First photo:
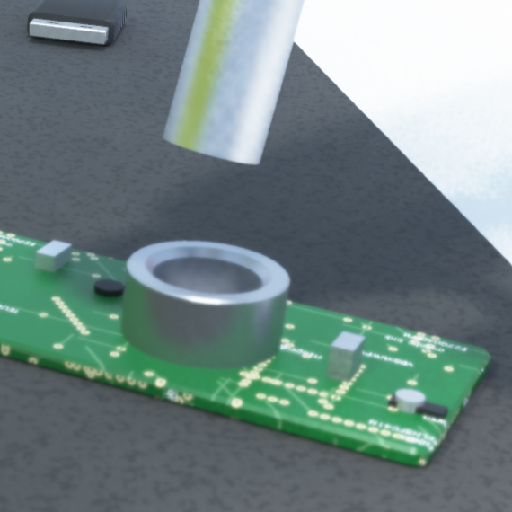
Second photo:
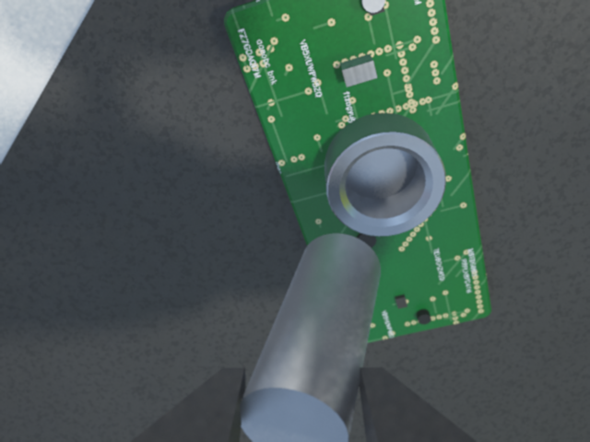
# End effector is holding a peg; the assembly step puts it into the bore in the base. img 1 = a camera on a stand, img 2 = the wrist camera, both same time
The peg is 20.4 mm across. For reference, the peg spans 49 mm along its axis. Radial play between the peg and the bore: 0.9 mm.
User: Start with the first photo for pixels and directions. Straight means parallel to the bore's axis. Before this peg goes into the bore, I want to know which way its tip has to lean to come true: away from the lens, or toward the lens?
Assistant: Away from the lens
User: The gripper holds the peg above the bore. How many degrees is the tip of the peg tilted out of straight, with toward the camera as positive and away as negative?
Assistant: +11°
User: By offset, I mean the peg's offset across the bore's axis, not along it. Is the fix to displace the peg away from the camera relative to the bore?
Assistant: No
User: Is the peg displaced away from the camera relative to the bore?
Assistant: Yes
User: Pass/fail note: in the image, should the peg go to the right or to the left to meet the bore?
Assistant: To the right
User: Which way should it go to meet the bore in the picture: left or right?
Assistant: Right
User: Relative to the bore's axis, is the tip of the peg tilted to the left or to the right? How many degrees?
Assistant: Left, 9°
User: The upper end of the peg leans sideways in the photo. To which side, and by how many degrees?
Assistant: Right, 9°
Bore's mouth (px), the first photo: [208, 269]
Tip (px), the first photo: [211, 150]
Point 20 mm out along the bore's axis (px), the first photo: [219, 174]
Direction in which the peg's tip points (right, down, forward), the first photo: [-0.25, 0.95, 0.19]
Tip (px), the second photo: [340, 267]
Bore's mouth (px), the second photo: [386, 188]
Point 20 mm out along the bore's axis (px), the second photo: [397, 228]
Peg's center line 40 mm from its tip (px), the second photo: [303, 389]
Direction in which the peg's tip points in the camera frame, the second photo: [0.25, -0.52, 0.82]
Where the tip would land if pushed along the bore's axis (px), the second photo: [336, 225]
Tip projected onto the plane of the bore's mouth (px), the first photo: [201, 237]
